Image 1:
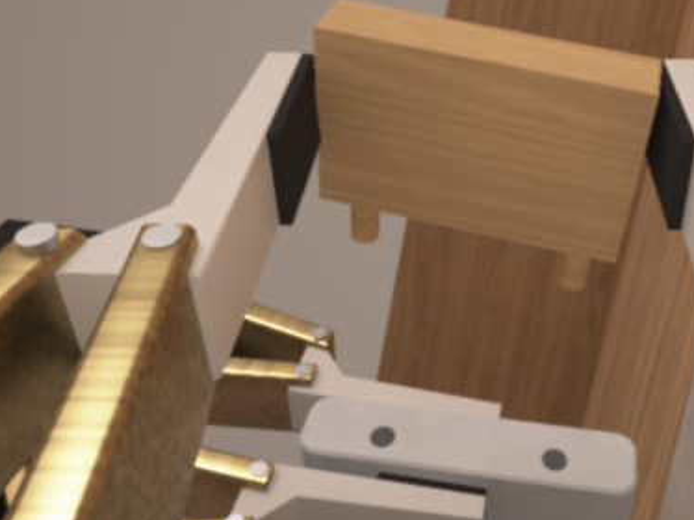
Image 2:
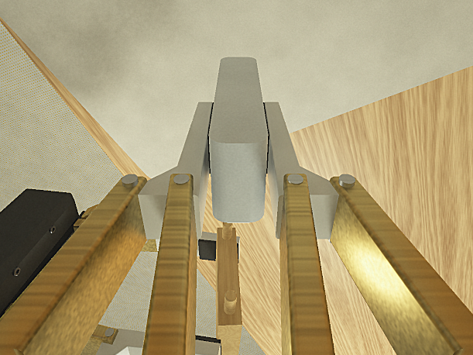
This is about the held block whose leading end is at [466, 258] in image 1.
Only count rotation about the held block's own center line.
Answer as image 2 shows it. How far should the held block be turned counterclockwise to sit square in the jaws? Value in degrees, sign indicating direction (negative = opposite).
-12
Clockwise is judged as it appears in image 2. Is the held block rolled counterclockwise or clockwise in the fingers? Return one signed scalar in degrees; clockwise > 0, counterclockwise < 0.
-12
